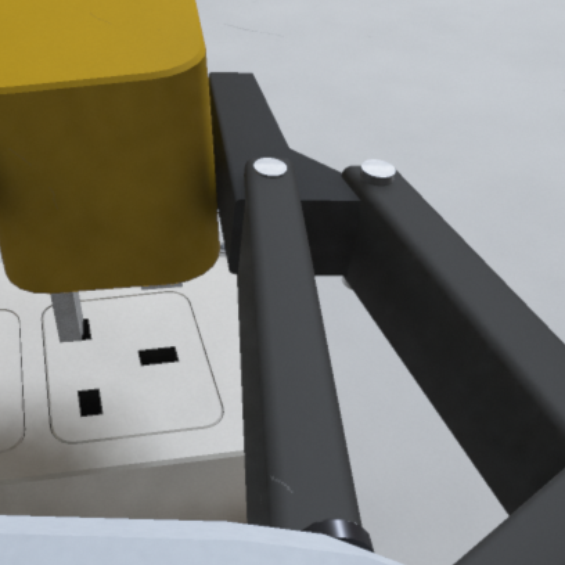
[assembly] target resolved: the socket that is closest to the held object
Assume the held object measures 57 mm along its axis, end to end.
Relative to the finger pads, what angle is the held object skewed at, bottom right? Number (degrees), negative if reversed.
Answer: +7
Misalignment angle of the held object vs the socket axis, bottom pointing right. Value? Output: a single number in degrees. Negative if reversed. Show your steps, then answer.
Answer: Bottom at [123, 286]
50 mm back along its center line: [89, 56]
If it were straight, that would be at [116, 54]
The difference has a component of 26.5 px left
At about 6.0 px/mm, that's 26.5 / 6.0 = 4.4 mm
Its upper end leans asin(4.4 / 50) = 5° that way, so its bottom points right
Answer: +5
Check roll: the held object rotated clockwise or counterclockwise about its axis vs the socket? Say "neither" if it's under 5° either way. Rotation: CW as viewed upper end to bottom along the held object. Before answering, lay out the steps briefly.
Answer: Across its bottom, its midline runs from [64, 291] to [182, 281]
Matched to the socket, that would run from [64, 296] to [181, 276]
So it's rolled about 8° clockwise
Answer: Clockwise
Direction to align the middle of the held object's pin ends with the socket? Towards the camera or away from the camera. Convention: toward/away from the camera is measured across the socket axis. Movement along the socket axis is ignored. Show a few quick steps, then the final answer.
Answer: Bottom at [123, 286], socket at [126, 359]
Gap along the axis ≈ 34.5 mm
Pushed straight in, it lands at [126, 411]
Its miss has a component of 51.4 px towards the camera
Scale that way ≈ 3.53 px/mm
Offset = 51.4 / 3.53 = 14.6 mm
Answer: Away
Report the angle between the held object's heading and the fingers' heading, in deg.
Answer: 90
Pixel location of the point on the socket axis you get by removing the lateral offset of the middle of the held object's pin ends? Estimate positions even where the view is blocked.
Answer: [122, 239]
